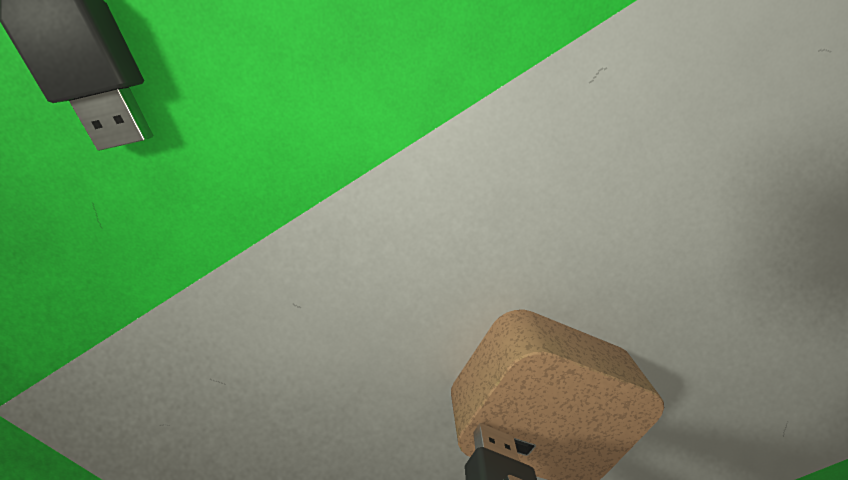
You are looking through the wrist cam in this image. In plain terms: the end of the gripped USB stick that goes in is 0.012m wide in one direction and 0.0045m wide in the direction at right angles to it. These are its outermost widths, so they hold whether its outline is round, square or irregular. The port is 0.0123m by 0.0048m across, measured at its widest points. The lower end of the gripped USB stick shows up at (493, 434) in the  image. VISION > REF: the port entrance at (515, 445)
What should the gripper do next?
Tilt the gripped USB stick's rear end 2 degrees right and 7 degrees farther from the camera, pivoting on its tip. Move the gripped USB stick 5.8 mm right and 9.9 mm farther from the camera. Then guide it straight in.
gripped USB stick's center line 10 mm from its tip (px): (498, 461)
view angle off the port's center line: 54 degrees
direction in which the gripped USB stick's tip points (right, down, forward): [0.00, -0.33, 0.95]
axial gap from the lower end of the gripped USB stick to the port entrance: 1.8 mm
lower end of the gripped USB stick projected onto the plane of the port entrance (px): (492, 429)
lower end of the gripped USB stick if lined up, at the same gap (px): (516, 450)
